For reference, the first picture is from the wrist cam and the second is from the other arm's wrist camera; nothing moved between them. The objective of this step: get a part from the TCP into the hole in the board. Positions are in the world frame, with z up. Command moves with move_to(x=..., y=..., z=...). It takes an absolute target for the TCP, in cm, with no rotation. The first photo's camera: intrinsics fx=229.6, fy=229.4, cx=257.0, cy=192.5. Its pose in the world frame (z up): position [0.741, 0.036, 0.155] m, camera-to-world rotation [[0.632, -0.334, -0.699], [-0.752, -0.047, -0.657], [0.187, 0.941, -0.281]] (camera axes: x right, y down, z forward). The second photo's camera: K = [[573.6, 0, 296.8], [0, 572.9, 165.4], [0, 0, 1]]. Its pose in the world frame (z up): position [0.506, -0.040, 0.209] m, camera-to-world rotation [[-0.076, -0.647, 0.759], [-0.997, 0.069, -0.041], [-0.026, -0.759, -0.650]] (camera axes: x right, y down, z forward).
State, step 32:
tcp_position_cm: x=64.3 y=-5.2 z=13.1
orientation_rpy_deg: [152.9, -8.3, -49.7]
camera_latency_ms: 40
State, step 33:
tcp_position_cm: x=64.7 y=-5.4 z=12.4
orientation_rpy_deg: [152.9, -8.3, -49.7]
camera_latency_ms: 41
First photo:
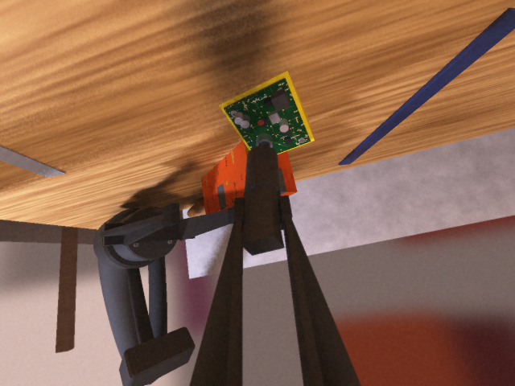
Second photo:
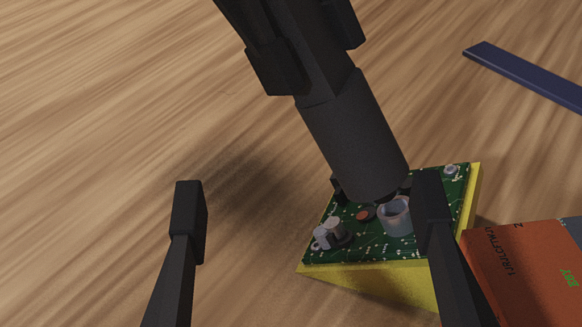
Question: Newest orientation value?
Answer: [152.9, -8.3, -49.7]

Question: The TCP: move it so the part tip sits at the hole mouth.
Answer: move_to(x=64.7, y=-5.7, z=11.8)
